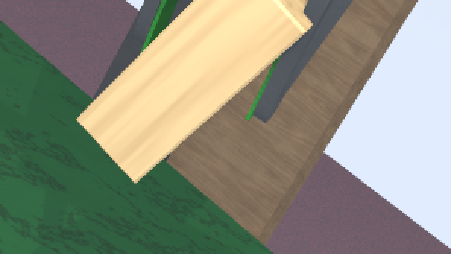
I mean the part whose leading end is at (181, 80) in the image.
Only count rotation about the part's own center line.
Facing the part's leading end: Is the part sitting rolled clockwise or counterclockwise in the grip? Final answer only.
Clockwise
